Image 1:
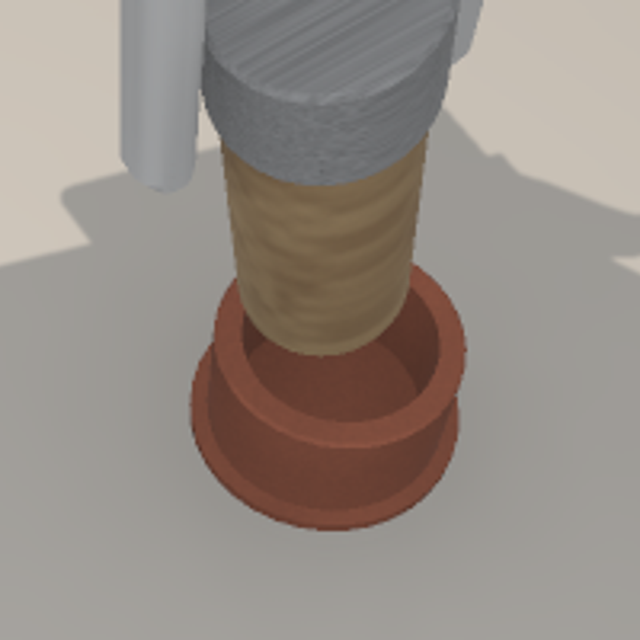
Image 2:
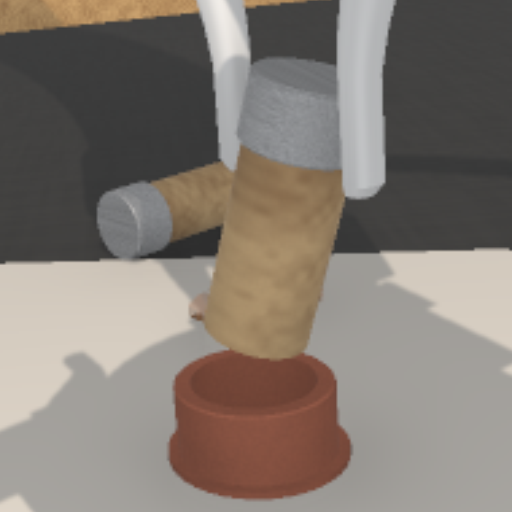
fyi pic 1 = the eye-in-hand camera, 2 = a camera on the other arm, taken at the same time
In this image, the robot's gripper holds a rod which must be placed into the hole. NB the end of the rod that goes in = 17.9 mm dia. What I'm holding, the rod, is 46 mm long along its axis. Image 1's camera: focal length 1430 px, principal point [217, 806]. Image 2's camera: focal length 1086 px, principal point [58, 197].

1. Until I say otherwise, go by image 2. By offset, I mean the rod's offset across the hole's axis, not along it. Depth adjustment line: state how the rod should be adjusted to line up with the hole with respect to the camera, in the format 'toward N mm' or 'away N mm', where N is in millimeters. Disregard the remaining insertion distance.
away 3.4 mm
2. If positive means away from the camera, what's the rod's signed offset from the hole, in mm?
-3.4 mm
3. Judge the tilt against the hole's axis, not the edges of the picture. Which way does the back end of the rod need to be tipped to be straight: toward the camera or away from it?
The back end needs to be tipped away from the camera.
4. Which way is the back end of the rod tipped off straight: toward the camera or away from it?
The back end is tipped toward the camera.
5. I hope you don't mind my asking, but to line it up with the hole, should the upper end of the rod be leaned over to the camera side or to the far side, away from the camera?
Far side
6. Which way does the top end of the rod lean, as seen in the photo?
Right
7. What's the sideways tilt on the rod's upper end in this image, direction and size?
Right, 15°
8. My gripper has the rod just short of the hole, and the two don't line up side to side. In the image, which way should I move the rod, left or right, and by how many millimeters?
Left, 1.0 mm
